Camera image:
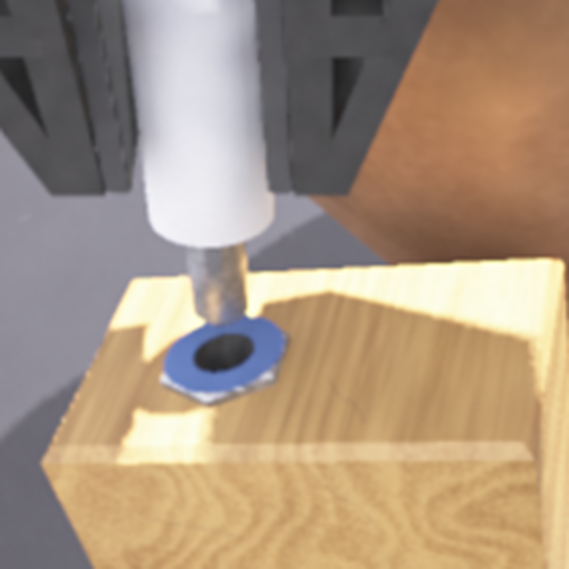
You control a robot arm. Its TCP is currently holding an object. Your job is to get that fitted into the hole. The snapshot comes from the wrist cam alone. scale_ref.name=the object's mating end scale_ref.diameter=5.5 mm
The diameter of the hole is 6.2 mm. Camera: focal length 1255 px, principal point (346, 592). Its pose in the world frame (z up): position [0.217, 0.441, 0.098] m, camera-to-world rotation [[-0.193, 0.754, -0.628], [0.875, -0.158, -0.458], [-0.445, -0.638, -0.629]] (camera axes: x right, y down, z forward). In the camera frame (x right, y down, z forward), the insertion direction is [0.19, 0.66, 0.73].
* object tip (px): (221, 314)
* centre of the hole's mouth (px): (223, 353)
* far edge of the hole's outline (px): (218, 335)
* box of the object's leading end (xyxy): [201, 302, 241, 326]
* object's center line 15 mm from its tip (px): (208, 171)
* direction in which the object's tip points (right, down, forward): [0.00, 0.67, 0.74]
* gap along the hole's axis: 2 mm
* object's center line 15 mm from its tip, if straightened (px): (176, 174)
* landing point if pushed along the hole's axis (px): (227, 332)
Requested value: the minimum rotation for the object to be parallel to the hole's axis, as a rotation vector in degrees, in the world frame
[11, 2, -1]
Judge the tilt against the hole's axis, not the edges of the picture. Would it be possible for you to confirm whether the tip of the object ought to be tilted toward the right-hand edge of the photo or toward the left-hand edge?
It ought to be tilted toward the right-hand edge.
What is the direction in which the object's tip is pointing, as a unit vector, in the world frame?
[0.04, -0.45, -0.89]
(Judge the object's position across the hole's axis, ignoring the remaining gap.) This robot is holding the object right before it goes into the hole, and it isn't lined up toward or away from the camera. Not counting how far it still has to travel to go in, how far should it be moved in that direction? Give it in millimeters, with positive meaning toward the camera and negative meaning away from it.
+3 mm
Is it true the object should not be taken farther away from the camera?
Yes
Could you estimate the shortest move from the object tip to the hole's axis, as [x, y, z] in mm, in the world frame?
[3.2, 0.5, -0.1]
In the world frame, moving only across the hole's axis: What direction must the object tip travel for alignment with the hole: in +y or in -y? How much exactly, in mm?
1 mm +y
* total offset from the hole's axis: 3 mm
